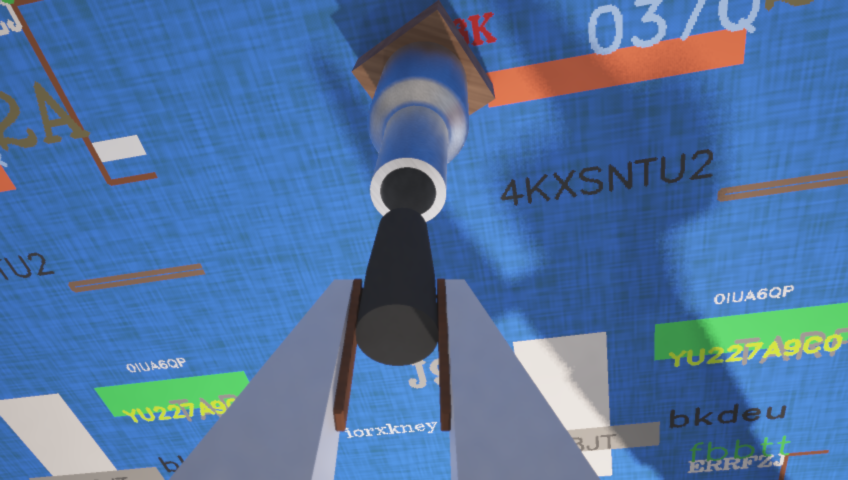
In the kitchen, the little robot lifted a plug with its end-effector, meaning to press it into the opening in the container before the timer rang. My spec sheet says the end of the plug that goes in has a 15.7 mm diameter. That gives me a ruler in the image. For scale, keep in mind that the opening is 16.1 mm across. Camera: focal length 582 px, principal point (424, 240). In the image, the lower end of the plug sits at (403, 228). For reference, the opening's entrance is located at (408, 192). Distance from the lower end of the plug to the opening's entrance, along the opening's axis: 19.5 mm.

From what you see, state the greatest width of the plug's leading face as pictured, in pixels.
49
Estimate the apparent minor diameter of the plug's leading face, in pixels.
41
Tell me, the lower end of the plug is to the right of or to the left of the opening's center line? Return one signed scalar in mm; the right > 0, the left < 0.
0.0
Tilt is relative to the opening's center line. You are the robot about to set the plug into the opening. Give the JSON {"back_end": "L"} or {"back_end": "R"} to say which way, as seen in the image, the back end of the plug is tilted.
{"back_end": "R"}
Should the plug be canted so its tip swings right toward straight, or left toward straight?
Right
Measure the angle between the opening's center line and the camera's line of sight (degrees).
29
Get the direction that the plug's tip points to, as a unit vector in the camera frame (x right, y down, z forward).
[0.00, -0.56, 0.83]
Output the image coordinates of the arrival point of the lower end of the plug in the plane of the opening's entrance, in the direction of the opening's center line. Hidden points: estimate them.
(408, 192)
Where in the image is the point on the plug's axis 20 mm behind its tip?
(400, 276)
